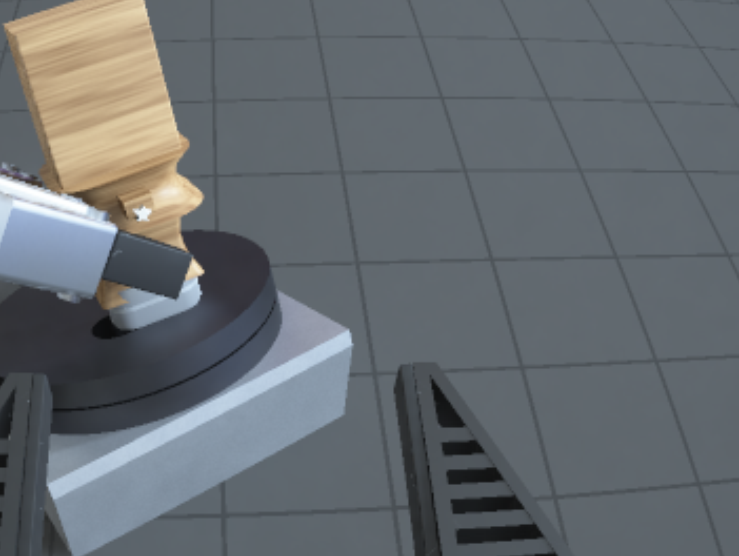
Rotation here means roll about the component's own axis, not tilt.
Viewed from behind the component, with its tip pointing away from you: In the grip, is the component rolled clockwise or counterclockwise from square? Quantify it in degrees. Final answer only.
Clockwise, 9.6°
